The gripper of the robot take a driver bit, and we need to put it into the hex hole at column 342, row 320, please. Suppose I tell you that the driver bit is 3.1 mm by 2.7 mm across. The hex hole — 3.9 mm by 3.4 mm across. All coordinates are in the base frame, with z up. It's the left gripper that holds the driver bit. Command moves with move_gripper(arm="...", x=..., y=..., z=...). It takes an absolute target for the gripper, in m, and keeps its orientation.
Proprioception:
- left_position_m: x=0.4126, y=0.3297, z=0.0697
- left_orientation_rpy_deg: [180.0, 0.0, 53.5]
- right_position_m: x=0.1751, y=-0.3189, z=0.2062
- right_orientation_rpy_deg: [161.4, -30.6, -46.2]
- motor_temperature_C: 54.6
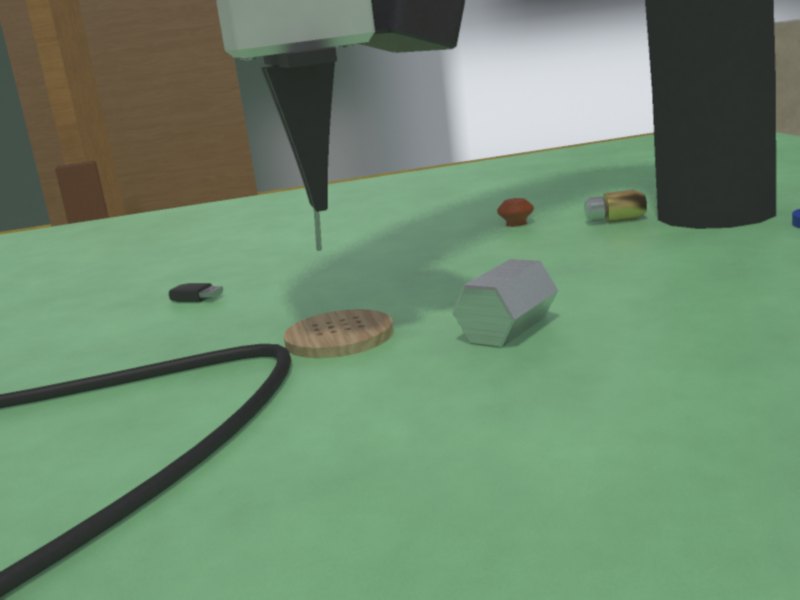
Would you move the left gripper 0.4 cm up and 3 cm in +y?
move_gripper(arm="left", x=0.4126, y=0.3597, z=0.0737)
